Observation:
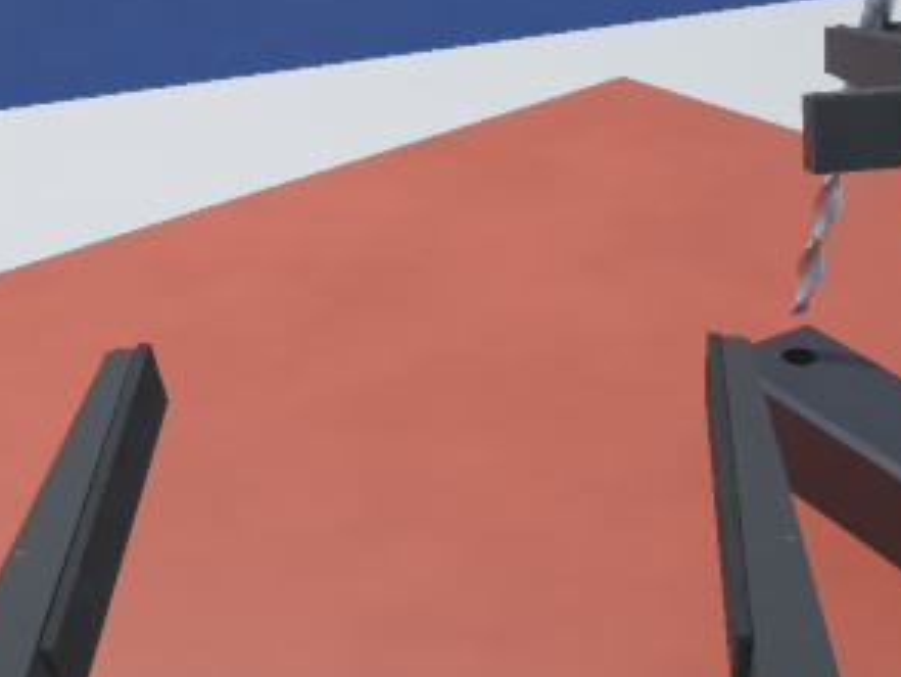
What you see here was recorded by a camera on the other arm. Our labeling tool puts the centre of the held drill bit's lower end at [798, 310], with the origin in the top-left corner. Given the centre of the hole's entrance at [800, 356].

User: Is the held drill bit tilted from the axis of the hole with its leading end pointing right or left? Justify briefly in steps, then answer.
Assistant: Leading end at [798, 310]
50 mm back along its center line: [857, 89]
If it were straight, that would be at [809, 87]
The difference has a component of 47.7 px right
At about 5.04 px/mm, that's 47.7 / 5.04 = 9.5 mm
Its top leans asin(9.5 / 50) = 11° that way, so its leading end points left
So: Left
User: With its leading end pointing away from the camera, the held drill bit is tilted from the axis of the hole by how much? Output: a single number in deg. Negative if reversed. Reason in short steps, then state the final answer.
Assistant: If it were straight, the held drill bit would be seen about 63° from end-on
It's seen about 66° from end-on
Its top leans 66 - 63 = 3° away from the camera, so its leading end points toward the camera
So: -3
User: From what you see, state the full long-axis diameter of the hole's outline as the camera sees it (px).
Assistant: 37 px
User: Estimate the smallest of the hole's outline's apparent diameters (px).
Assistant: 17 px
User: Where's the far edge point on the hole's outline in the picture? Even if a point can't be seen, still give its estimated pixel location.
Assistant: [800, 348]
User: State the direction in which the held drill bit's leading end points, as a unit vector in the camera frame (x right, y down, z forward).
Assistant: [-0.17, 0.87, 0.46]
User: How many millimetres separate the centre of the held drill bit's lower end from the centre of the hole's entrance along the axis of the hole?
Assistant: 10.0 mm
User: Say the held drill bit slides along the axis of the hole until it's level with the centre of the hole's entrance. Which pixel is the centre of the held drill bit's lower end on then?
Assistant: [796, 351]
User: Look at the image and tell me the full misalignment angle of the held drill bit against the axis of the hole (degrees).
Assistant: 11 deg
